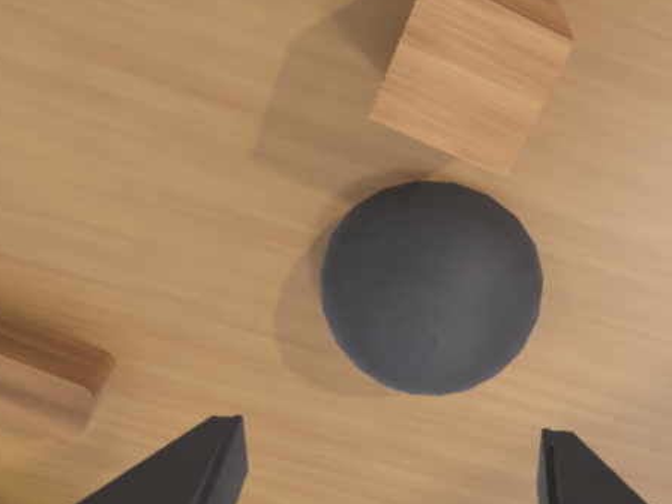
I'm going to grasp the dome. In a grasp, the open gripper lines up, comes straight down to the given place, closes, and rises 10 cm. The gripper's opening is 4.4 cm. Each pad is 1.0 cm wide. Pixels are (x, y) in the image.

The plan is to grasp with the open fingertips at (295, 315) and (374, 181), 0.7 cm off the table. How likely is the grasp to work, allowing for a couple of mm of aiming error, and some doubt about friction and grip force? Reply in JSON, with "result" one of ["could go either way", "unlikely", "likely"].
{"result": "unlikely"}
